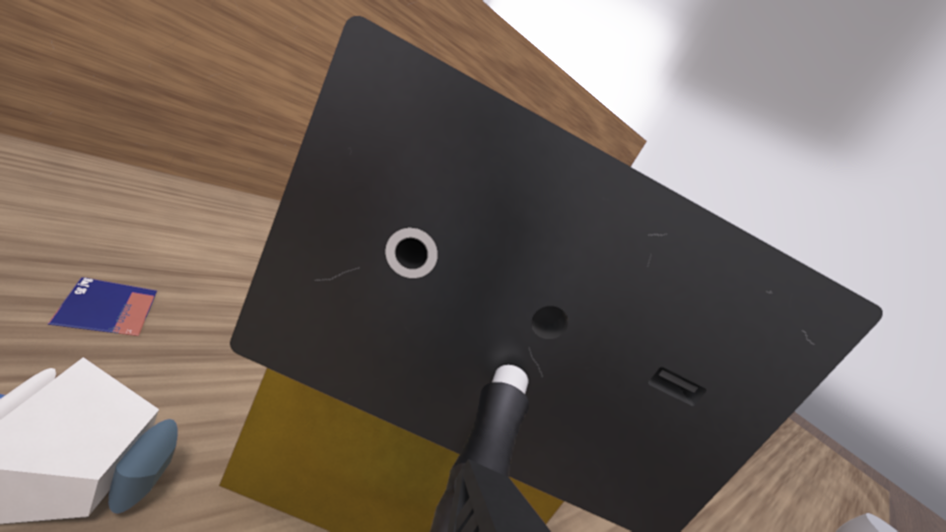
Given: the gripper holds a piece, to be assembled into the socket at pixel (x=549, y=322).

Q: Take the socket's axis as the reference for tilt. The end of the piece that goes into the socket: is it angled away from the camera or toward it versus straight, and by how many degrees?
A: Toward the camera, 10°
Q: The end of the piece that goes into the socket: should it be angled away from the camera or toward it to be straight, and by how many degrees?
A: Away from the camera, 10°
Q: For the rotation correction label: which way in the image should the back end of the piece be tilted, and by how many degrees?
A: Right, 17°
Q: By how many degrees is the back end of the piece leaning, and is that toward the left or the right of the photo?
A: 17°, toward the left.
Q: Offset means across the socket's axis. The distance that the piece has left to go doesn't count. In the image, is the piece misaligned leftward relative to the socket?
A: Yes
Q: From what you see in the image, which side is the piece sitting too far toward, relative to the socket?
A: The left
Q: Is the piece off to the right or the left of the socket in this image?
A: The left
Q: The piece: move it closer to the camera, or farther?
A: Closer
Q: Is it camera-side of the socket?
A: No.
